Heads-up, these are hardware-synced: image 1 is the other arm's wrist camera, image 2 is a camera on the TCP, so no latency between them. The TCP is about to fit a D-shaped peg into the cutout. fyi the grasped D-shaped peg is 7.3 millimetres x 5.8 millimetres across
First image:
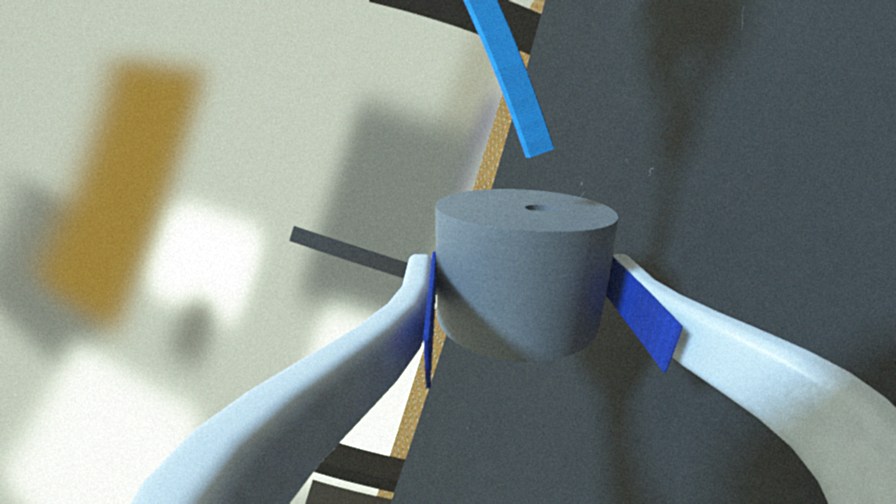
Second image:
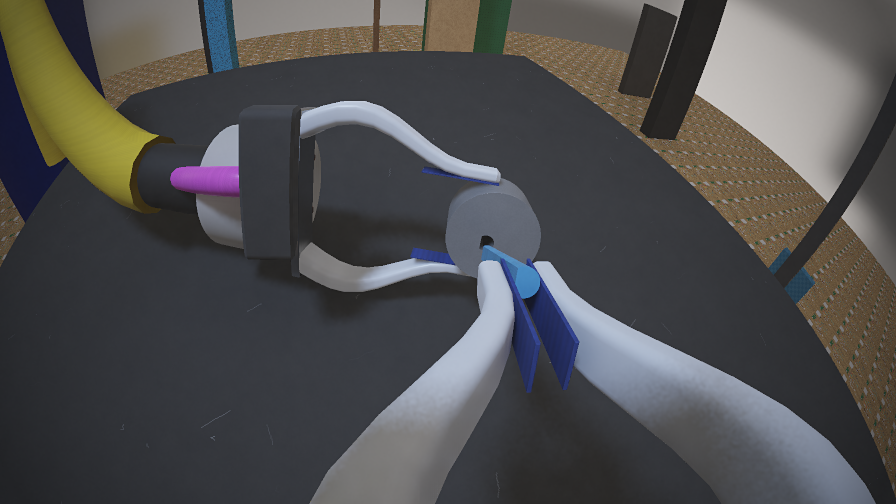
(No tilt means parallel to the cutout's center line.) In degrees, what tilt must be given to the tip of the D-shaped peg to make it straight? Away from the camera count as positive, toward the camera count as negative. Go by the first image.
-7°
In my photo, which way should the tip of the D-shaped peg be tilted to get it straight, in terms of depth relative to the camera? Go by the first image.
Toward the camera
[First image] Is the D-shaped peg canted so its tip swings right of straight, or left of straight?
Right
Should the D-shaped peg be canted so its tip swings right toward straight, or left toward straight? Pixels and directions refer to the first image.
Left
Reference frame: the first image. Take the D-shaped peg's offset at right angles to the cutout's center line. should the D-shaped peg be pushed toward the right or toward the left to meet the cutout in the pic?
toward the right
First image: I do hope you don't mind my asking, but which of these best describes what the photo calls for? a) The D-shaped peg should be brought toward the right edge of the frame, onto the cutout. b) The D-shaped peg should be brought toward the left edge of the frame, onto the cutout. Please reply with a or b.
a
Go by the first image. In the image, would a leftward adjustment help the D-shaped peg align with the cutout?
No
